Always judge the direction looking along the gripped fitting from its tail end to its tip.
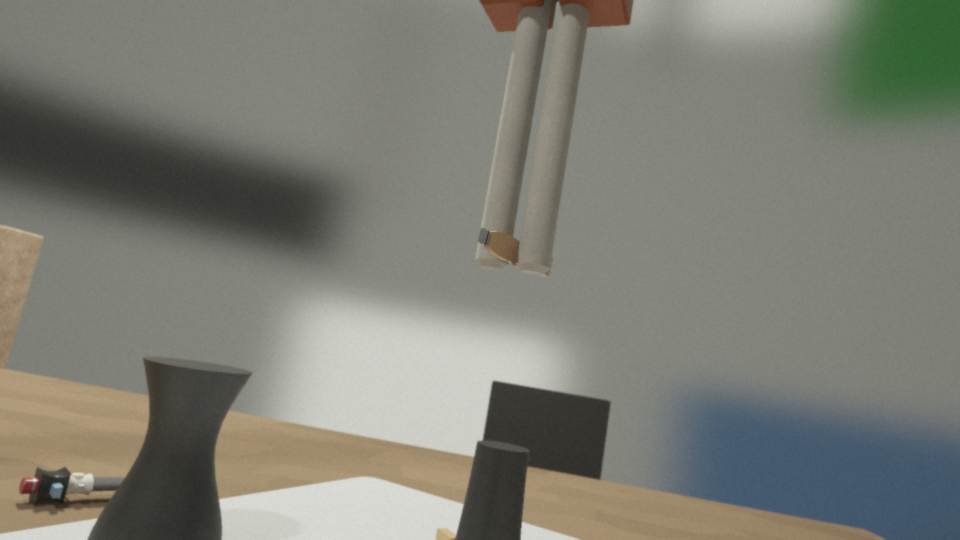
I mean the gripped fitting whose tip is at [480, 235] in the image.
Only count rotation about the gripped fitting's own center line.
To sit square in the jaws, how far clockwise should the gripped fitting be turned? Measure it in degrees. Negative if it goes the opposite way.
+6
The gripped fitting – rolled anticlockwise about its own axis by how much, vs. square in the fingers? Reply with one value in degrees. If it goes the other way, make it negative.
+6
